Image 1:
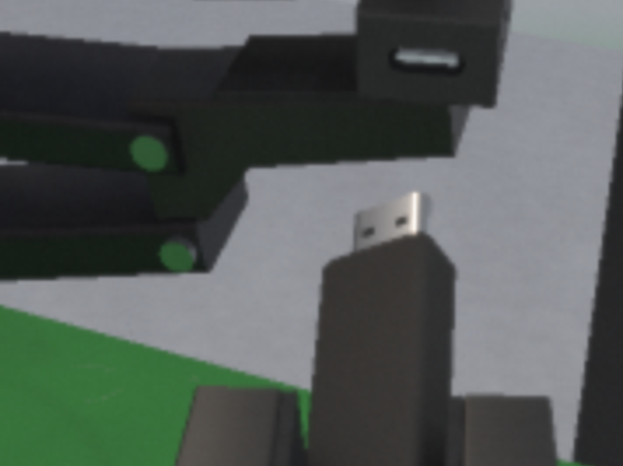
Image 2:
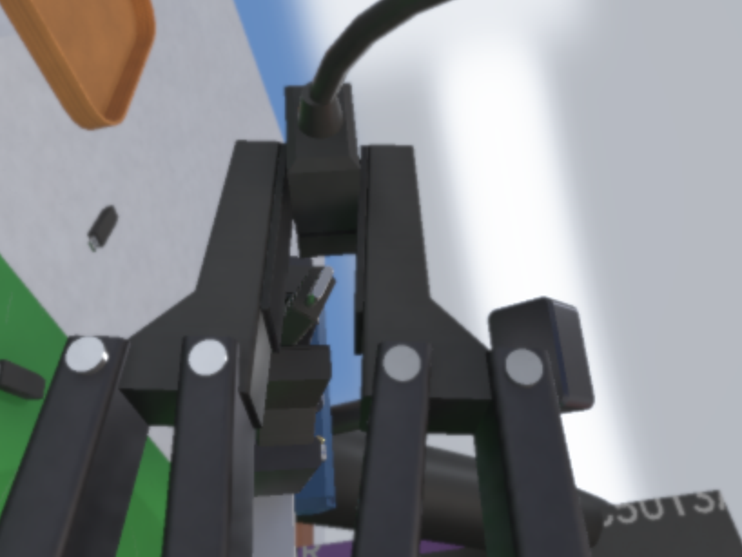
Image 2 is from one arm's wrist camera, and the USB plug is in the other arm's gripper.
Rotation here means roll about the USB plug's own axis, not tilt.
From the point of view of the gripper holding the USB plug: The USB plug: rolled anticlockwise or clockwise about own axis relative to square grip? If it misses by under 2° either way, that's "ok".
Anticlockwise

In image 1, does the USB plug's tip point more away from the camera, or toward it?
Away

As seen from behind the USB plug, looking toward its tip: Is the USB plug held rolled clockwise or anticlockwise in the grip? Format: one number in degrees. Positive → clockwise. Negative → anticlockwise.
-28

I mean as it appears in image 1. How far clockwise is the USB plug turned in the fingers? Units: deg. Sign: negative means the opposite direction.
-28

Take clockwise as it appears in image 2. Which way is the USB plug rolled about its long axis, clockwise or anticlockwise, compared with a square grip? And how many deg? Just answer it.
28° clockwise
